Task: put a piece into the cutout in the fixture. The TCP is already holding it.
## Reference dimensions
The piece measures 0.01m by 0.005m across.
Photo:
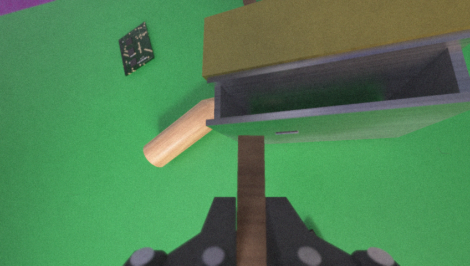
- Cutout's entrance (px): [286, 132]
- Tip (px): [250, 136]
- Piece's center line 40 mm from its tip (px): [250, 249]
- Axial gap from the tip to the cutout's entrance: 0.0052 m
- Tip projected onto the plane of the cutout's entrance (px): [250, 123]
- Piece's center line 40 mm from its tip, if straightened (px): [252, 249]

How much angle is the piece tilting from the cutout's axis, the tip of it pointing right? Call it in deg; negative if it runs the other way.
1

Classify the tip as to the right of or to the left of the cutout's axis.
Left

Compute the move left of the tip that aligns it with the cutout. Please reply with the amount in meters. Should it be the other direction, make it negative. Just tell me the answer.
-0.0153

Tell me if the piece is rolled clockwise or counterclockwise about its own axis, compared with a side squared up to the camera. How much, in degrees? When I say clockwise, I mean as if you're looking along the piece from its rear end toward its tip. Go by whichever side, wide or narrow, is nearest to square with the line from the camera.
Clockwise, 5 degrees

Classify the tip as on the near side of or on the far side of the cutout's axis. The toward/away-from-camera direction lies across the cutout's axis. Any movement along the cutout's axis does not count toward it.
Near side

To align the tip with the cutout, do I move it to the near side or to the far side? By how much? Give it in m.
Far side, 0.0198 m

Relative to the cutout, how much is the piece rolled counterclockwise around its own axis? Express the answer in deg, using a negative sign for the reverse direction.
-19

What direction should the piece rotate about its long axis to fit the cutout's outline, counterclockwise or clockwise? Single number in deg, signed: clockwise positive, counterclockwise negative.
-19
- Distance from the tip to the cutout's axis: 0.0250 m
